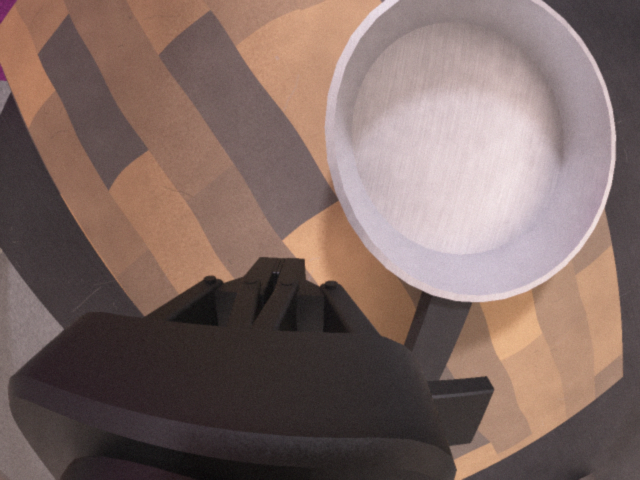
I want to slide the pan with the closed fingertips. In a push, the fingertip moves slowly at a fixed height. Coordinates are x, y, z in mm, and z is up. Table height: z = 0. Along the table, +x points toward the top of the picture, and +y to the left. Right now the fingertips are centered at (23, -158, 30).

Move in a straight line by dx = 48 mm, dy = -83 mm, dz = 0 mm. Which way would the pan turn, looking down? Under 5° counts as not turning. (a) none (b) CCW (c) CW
a

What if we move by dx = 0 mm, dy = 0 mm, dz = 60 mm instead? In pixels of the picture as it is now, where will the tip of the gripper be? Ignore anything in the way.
(255, 363)
